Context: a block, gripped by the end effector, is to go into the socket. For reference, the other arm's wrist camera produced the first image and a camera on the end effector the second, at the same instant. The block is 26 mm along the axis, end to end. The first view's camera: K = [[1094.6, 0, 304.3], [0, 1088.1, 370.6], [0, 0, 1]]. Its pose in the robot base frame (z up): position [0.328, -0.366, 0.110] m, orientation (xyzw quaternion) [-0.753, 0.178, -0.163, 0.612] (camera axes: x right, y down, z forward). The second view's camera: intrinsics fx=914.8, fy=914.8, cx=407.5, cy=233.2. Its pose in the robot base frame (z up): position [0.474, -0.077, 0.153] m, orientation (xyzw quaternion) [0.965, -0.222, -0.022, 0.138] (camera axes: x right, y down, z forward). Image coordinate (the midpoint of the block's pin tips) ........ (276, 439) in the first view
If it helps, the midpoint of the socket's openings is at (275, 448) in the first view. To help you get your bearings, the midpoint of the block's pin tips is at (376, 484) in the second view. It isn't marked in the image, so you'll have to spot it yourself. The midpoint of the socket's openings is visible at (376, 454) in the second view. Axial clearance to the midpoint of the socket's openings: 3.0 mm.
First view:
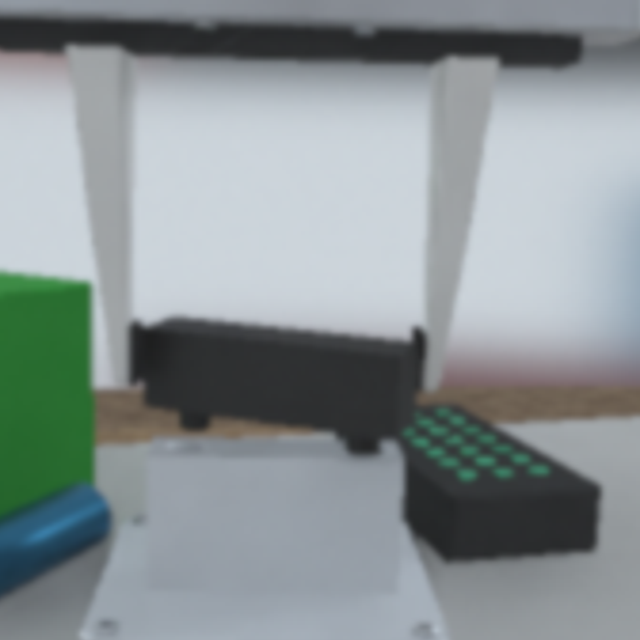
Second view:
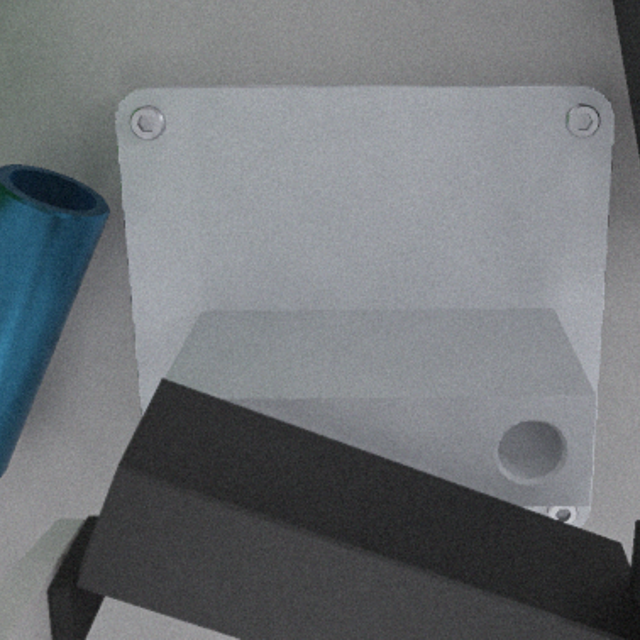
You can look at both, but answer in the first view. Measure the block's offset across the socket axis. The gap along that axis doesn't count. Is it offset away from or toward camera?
Toward

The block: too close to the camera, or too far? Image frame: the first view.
Too close

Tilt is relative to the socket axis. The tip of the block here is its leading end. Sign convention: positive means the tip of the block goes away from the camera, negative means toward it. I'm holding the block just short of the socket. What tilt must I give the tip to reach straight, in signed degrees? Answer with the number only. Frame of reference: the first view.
-3

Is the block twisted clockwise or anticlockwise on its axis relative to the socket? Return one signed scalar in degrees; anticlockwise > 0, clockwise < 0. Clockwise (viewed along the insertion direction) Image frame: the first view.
-23

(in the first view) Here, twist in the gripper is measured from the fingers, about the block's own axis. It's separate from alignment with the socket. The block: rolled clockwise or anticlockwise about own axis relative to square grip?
clockwise
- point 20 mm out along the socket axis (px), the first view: (277, 368)
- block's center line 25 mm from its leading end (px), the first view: (278, 339)
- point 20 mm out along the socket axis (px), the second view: (373, 539)
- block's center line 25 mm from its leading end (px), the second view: (373, 613)
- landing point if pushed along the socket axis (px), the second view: (377, 473)
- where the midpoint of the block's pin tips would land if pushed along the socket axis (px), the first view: (276, 451)

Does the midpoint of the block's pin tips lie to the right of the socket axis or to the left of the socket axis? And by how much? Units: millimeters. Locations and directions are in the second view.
right, 0.2 mm
